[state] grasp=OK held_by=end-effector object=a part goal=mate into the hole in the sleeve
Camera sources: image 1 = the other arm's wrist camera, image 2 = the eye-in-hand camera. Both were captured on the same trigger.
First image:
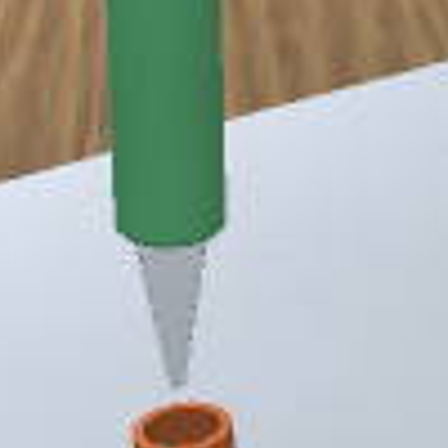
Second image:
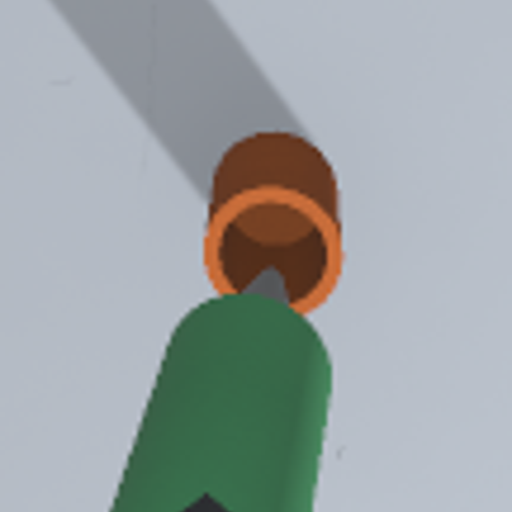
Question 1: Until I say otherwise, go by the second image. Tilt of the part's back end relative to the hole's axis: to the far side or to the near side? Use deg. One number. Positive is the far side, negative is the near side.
4.1
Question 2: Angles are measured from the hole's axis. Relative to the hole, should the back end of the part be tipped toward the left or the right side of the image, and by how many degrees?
Toward the right side, 4.4 degrees
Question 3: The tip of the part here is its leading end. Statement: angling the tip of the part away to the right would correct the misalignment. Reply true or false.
false
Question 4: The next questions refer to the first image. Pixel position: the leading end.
(177, 386)
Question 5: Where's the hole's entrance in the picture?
(181, 426)
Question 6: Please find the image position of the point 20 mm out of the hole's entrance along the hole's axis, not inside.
(161, 297)
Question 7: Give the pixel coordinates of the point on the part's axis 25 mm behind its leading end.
(170, 215)
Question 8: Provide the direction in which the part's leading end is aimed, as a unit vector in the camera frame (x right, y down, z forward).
[-0.03, 0.94, 0.33]
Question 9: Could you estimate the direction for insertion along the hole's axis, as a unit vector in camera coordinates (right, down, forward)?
[0.05, 0.92, 0.39]
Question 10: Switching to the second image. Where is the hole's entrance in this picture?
(272, 254)
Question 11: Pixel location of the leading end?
(271, 278)
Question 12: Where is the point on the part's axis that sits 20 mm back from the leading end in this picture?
(252, 355)
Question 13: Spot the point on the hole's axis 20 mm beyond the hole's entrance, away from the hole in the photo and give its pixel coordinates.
(270, 314)
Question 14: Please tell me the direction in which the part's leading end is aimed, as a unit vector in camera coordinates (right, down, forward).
[0.26, -0.15, 0.95]
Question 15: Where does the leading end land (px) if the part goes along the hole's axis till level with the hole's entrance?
(272, 260)
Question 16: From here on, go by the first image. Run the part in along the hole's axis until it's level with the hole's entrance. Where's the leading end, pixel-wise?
(183, 424)
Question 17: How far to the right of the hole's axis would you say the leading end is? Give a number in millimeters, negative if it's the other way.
0.3
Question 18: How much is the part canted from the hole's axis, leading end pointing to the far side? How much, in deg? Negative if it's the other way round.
-2.2
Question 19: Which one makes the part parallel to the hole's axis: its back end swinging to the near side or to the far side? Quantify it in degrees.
2.2° to the near side
